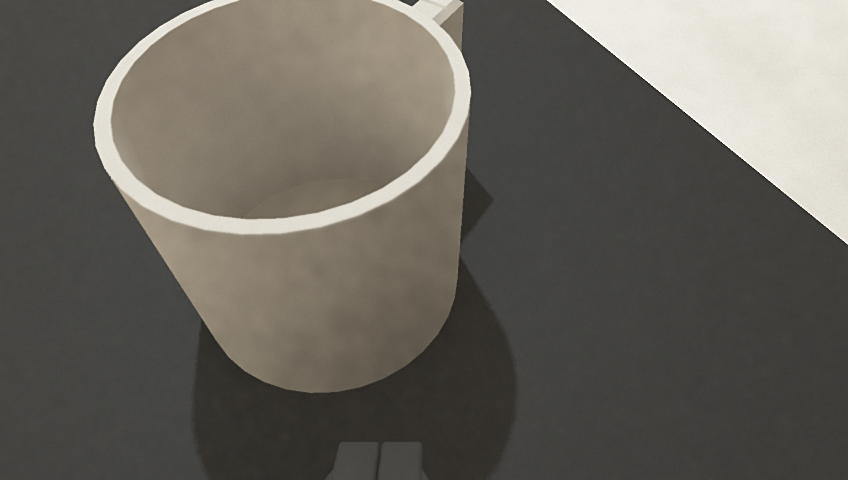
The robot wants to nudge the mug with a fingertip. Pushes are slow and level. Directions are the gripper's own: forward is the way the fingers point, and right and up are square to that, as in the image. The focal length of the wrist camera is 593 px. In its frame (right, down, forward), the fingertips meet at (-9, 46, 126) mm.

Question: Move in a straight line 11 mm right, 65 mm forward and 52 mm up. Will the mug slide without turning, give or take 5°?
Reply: No

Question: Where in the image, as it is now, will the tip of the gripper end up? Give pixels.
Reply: (431, 166)

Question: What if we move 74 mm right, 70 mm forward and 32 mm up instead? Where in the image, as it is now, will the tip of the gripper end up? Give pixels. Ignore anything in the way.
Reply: (633, 227)
